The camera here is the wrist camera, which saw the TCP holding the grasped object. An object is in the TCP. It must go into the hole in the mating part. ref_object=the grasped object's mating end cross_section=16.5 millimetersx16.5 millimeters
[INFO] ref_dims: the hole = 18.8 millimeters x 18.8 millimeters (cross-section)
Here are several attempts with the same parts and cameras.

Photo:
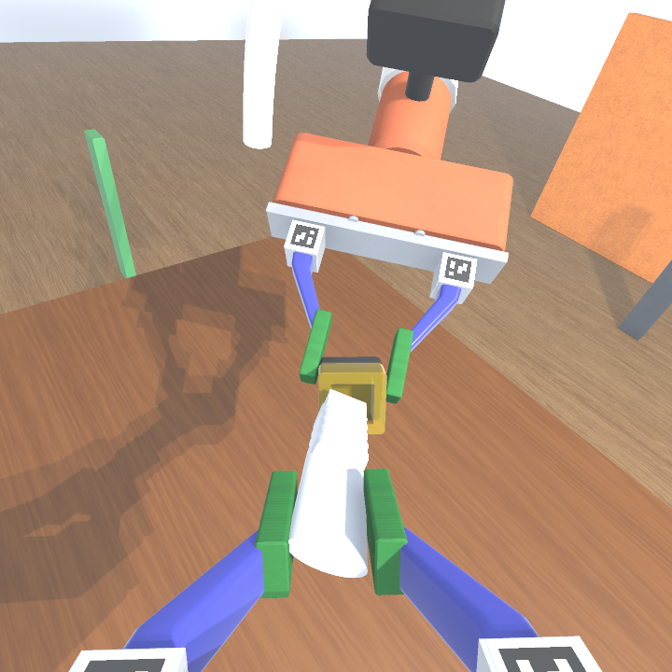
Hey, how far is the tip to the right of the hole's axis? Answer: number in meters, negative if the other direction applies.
-0.005
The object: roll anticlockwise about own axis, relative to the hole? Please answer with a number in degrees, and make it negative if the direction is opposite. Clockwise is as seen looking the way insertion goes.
-22
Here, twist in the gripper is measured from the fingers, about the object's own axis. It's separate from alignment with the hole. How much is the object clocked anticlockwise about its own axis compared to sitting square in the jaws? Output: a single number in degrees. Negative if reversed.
-23
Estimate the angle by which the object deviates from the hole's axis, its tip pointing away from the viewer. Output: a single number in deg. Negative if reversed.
2
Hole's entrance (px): (352, 404)
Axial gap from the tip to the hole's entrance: 0.003 m

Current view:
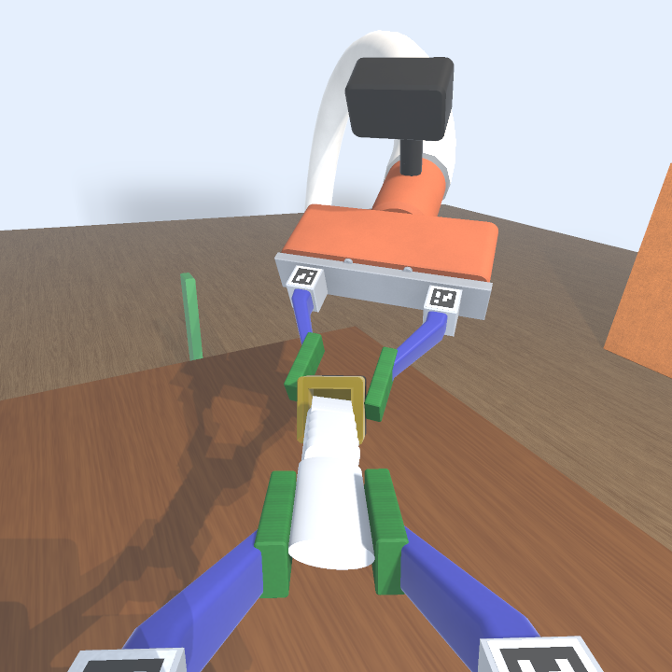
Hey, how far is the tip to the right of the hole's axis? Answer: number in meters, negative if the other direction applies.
0.001
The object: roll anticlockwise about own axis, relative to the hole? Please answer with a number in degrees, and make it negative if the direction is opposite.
-9
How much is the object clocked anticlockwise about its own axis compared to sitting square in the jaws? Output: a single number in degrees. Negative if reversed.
-9
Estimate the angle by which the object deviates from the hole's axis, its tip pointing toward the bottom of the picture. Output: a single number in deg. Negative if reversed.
-15
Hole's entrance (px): (329, 410)
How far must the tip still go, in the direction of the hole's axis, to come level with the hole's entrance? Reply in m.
Can't tell exactly from nearly end-on: roughly 0.001 to 0.021 m. A look from the side would help.

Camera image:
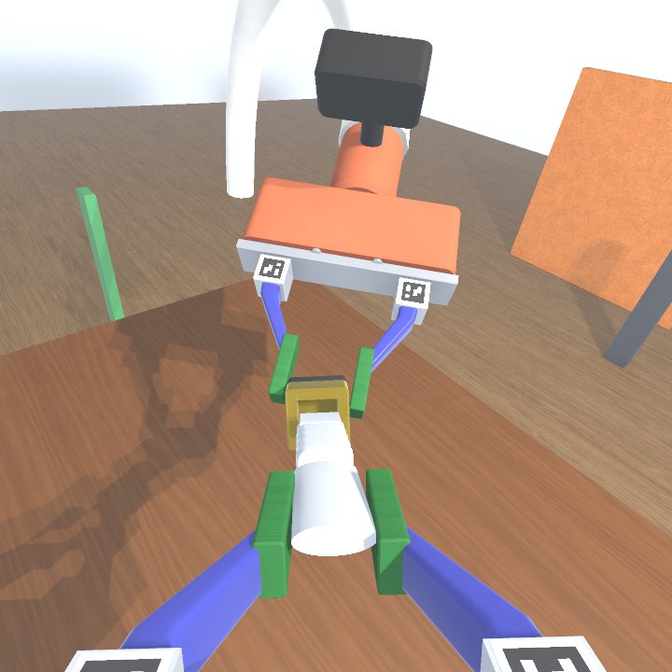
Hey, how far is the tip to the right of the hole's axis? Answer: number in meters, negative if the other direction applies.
0.001
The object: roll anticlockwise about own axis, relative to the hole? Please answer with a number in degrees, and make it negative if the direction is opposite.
-1
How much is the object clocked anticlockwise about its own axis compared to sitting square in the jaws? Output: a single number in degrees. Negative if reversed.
0
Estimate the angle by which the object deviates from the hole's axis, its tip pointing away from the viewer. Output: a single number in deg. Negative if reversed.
4
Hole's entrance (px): (318, 419)
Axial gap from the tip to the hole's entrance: 0.013 m

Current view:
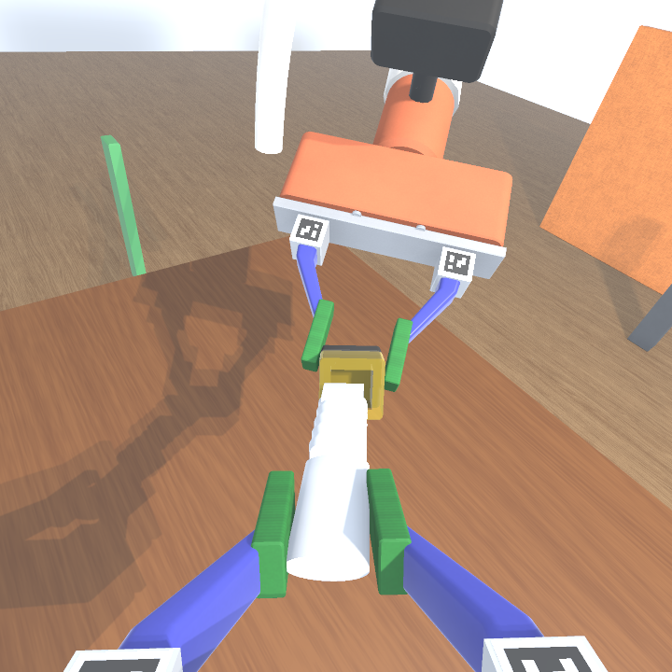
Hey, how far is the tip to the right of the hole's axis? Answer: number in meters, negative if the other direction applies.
-0.004
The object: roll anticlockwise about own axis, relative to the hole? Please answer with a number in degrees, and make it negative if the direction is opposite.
2
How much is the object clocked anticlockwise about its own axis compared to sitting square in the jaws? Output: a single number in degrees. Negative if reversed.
0
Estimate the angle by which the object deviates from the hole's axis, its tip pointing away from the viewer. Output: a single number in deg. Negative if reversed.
-6
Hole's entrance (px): (351, 389)
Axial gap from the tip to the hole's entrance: 0.011 m

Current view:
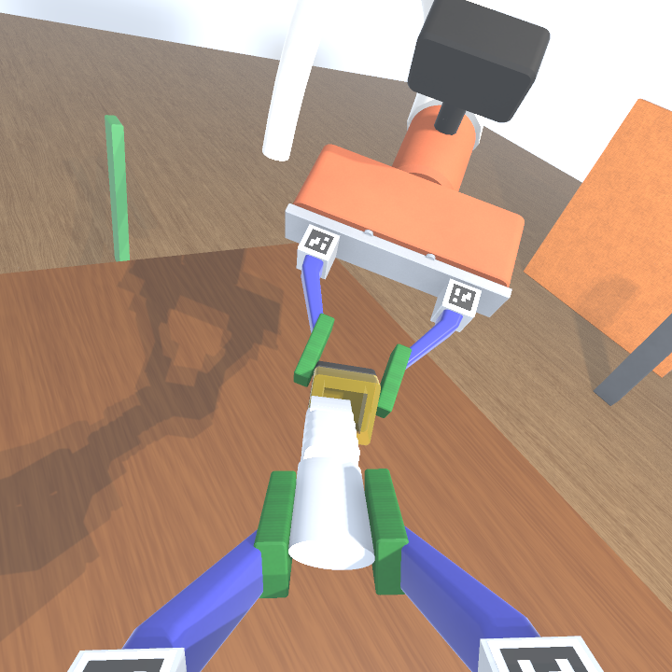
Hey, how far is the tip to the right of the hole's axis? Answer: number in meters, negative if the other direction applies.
-0.006
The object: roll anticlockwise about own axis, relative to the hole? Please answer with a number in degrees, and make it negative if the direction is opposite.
2
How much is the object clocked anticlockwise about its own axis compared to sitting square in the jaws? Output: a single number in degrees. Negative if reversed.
-9
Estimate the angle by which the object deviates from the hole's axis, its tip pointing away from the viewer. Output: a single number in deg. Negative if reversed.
0
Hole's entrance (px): (342, 410)
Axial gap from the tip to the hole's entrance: 0.002 m

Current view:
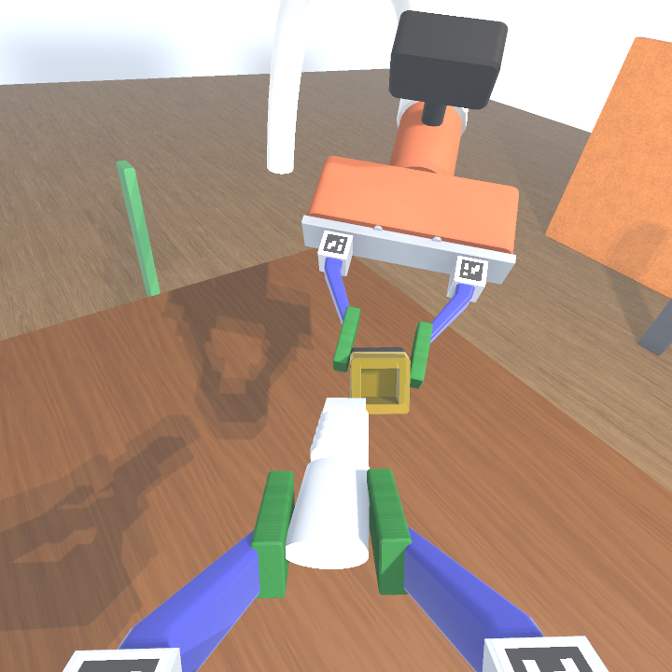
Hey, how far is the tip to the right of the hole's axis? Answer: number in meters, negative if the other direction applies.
-0.017
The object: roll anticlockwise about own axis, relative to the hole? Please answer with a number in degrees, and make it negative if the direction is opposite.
0
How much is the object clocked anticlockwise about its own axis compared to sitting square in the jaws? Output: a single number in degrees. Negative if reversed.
0
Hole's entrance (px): (380, 386)
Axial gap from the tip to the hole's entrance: 0.030 m

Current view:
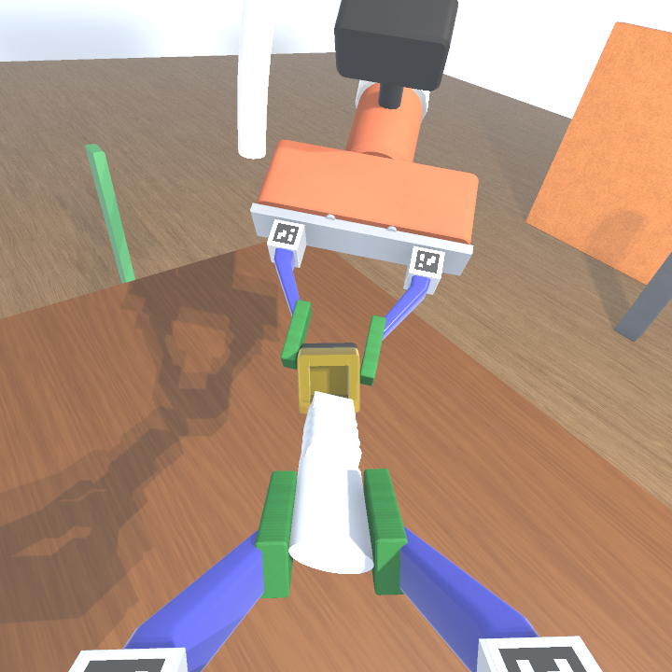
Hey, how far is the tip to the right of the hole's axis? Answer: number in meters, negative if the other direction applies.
0.000
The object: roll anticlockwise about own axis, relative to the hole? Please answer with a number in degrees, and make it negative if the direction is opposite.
-15
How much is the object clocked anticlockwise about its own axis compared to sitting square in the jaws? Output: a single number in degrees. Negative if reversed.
-15
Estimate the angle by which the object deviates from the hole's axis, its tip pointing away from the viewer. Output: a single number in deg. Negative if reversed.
0
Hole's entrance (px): (329, 384)
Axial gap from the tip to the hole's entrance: 0.021 m

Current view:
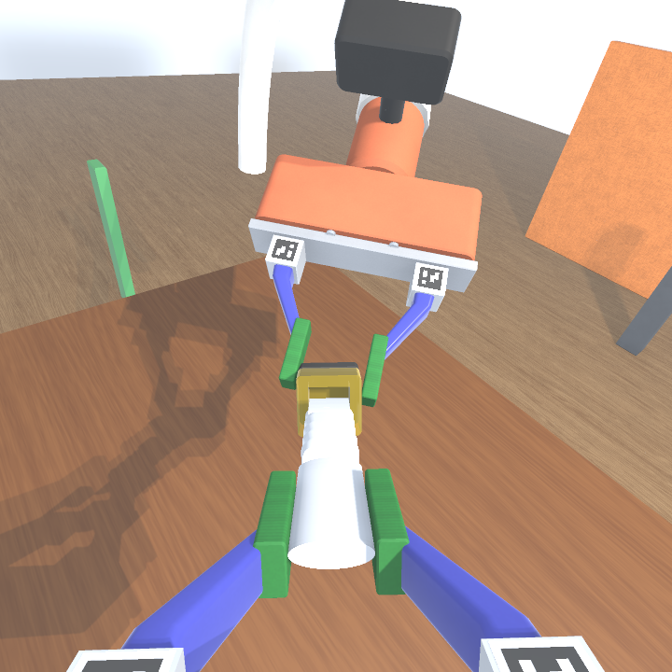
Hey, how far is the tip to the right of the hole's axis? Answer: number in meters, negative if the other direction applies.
0.000
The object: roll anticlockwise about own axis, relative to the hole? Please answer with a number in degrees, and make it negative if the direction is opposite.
0
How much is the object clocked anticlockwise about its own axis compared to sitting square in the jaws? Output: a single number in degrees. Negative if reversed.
0
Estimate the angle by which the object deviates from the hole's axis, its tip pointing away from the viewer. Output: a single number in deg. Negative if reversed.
0
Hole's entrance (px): (329, 406)
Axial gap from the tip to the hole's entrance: 0.010 m
